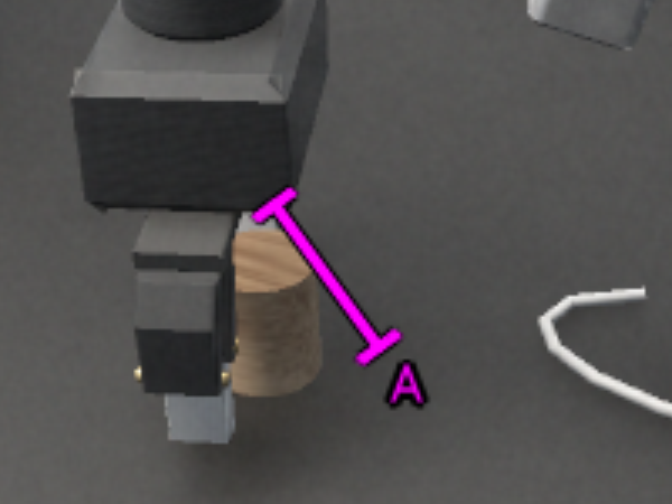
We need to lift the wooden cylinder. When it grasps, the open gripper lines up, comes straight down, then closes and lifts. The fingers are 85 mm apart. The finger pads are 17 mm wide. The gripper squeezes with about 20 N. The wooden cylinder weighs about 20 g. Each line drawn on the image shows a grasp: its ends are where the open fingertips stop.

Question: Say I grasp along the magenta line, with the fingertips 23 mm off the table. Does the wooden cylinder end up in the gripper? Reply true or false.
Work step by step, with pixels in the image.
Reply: Open fingertips: [274, 205] and [378, 347]
Way in: clear.
The fingers overlap it by 15 mm from their tips.
They only catch its edge, so the first finger pushes it aside.
Answer: false
